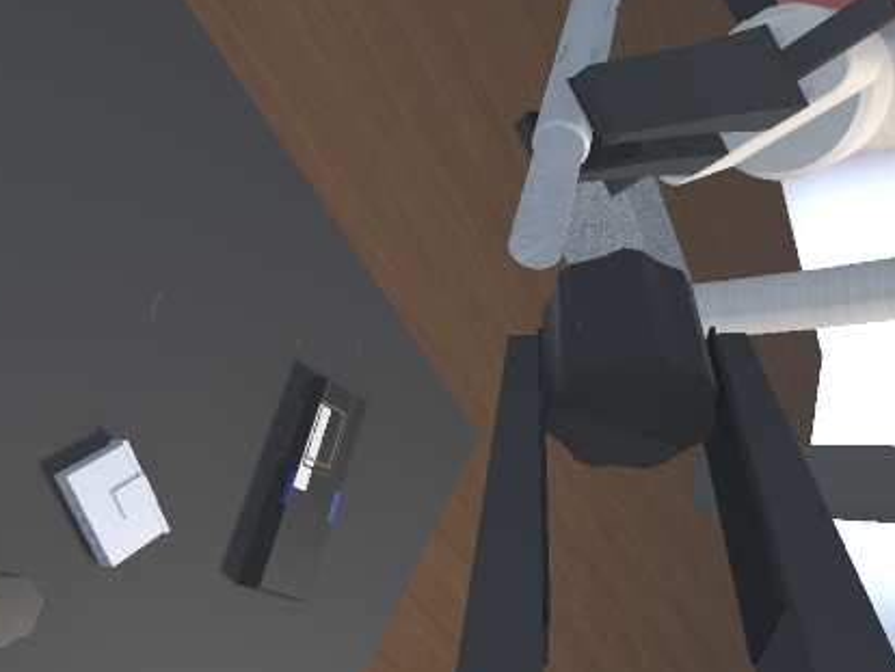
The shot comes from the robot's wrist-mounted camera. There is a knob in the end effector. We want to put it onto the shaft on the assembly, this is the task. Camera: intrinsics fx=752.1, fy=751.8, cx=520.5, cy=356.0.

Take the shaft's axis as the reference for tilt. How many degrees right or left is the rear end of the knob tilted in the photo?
9° right.

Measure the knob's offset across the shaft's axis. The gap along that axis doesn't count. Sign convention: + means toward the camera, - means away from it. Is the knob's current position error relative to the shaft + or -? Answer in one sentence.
The error is +.

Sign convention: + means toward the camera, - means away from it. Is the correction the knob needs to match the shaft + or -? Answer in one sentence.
The correction is -.

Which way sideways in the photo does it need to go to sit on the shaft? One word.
left

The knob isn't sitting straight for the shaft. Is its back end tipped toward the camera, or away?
Toward

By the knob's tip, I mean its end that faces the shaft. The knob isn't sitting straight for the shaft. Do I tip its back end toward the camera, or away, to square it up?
Away

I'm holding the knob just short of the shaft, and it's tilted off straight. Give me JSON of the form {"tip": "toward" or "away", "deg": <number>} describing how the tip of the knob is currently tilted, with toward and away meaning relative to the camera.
{"tip": "away", "deg": 7}
